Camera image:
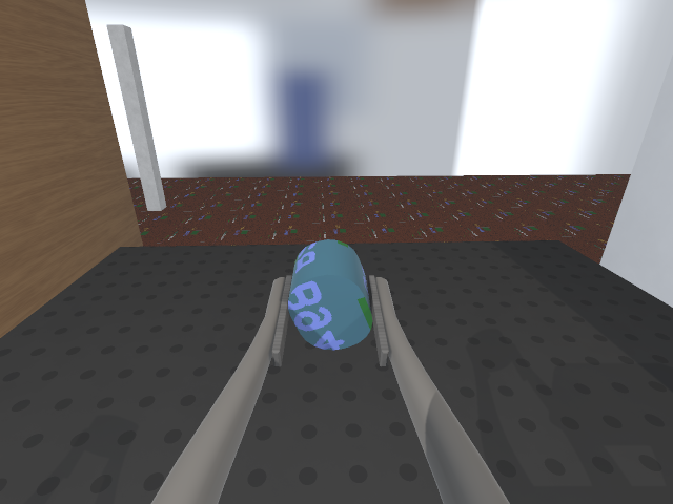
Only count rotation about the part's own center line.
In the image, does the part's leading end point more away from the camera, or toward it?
Away
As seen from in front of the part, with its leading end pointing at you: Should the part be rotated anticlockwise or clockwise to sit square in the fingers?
Anticlockwise
